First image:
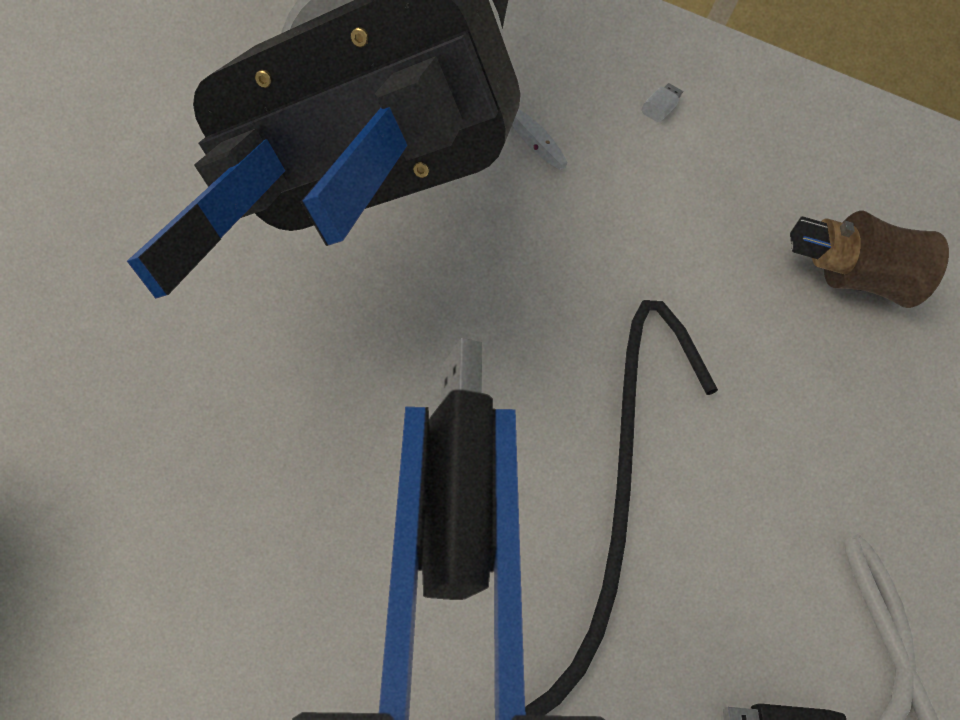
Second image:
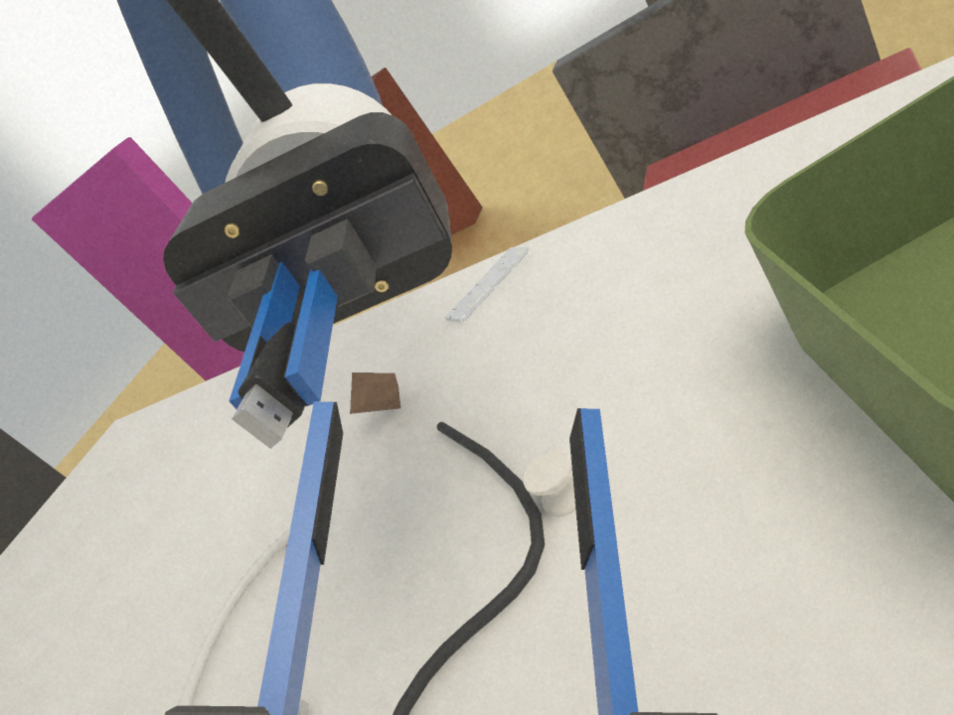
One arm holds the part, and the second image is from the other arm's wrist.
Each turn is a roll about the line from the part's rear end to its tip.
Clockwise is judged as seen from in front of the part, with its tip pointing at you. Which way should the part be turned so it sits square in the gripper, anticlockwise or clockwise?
Clockwise
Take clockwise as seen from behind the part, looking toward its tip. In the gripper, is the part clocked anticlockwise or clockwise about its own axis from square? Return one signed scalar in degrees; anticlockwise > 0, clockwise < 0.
-19
